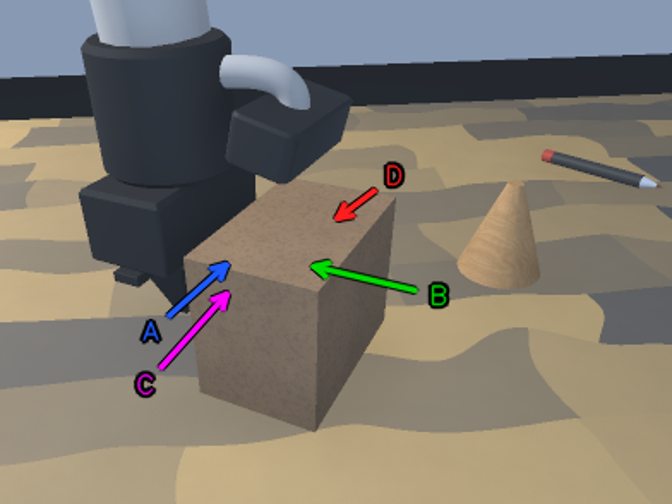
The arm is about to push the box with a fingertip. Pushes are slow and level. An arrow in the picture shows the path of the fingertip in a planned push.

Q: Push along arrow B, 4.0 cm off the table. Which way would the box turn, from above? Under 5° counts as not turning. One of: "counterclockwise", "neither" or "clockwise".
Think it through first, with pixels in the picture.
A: The push goes from (414, 290) to (313, 266).
In the picture, it goes mostly left.
The center of mass is at (299, 293).
The push's line passes above the center of mass.
Pushing left, above the center of mass, turns it counterclockwise.
Answer: counterclockwise
